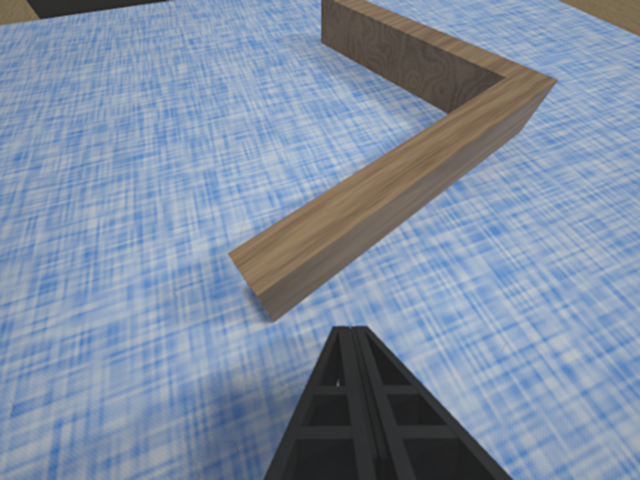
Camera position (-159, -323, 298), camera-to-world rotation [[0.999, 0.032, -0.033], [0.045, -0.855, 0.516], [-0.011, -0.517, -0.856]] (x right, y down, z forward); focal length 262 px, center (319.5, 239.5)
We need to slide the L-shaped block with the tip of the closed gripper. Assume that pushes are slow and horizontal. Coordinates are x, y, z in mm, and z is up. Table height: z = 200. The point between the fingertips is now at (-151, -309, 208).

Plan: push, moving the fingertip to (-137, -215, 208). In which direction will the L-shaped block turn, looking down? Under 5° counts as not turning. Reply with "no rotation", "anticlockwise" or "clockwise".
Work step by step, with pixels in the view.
The push goes from (349, 349) to (375, 150).
In the view, it goes mostly up.
The center of mass is at (408, 105). Projected to the push's height, it's at (405, 116).
The push's line passes left of the center of mass.
Pushing up, left of the center of mass, turns it clockwise.
Answer: clockwise

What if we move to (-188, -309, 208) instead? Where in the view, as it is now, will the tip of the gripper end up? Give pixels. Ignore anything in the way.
(236, 343)

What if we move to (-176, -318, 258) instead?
(206, 351)
